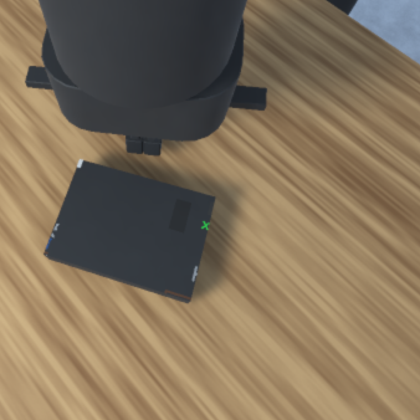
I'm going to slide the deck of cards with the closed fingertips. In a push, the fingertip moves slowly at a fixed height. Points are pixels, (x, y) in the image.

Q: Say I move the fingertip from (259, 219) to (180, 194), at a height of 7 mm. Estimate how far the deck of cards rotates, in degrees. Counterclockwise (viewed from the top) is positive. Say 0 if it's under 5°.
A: 21
